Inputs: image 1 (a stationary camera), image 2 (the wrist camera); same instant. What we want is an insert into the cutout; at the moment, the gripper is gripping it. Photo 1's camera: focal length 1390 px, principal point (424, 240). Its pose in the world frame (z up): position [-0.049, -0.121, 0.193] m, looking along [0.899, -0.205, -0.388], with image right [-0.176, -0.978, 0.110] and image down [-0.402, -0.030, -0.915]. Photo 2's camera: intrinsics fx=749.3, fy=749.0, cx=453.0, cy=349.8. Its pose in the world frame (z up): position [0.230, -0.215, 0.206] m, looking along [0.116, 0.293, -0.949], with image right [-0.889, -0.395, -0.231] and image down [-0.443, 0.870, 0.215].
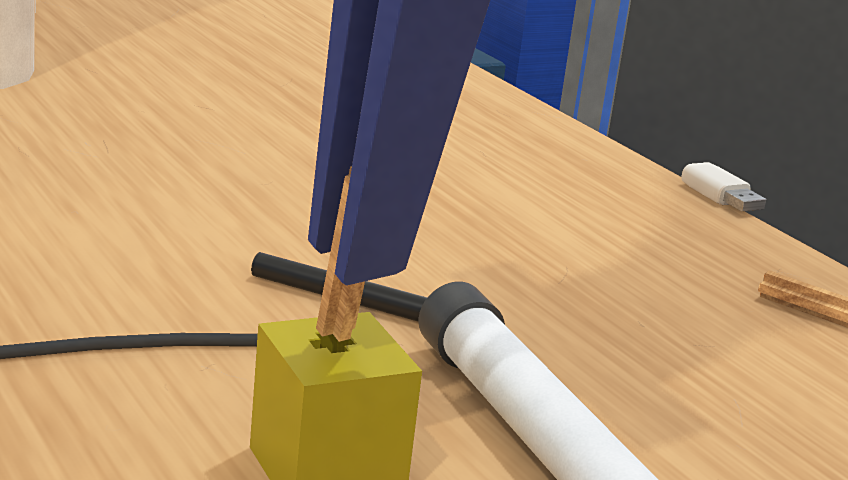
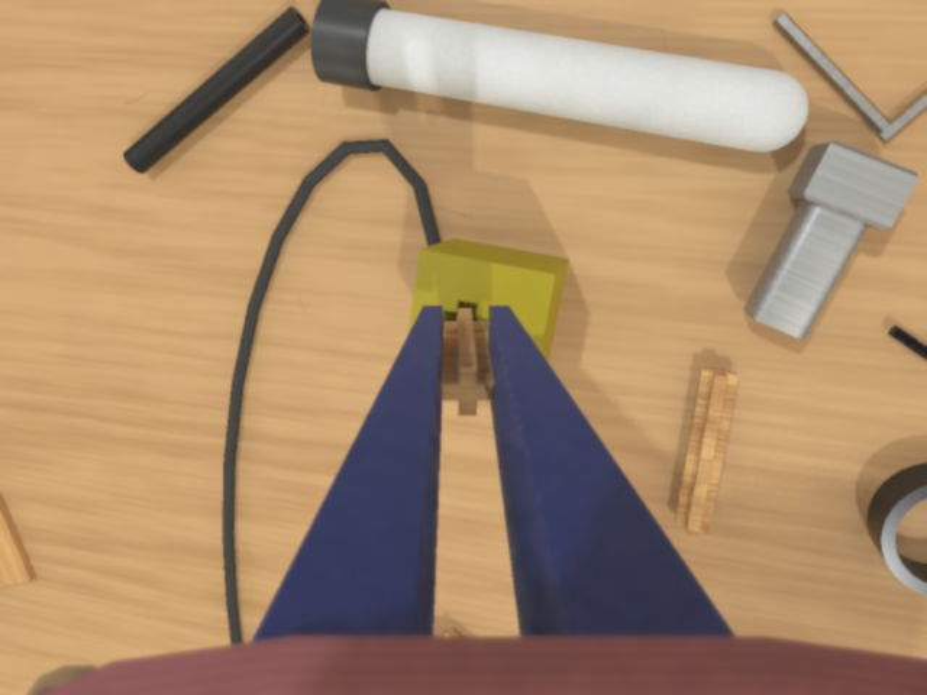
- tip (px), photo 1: (335, 329)
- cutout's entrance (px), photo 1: (332, 341)
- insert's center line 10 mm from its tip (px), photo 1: (341, 297)
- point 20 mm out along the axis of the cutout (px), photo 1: (339, 267)
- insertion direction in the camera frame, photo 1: [-0.11, 0.92, 0.39]
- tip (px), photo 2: (464, 327)
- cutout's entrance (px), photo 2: (464, 324)
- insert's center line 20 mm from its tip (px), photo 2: (465, 351)
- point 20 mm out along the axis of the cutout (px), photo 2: (443, 341)
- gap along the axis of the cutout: 3.8 mm
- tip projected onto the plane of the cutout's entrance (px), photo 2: (467, 324)
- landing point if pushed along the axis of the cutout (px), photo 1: (333, 343)

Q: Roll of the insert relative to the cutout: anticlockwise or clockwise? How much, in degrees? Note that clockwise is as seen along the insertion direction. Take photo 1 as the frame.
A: 9 degrees anticlockwise

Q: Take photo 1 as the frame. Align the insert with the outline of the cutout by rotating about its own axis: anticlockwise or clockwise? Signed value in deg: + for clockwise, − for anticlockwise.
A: 9

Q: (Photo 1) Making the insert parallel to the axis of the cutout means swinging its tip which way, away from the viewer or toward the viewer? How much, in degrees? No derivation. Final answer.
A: 13 degrees toward

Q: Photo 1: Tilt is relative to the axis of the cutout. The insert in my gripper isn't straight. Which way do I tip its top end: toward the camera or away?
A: Away from the camera.

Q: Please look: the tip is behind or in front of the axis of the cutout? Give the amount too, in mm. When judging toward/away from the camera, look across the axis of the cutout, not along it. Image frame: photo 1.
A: 0.7 mm in front

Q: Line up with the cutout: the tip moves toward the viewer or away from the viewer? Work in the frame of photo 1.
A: away
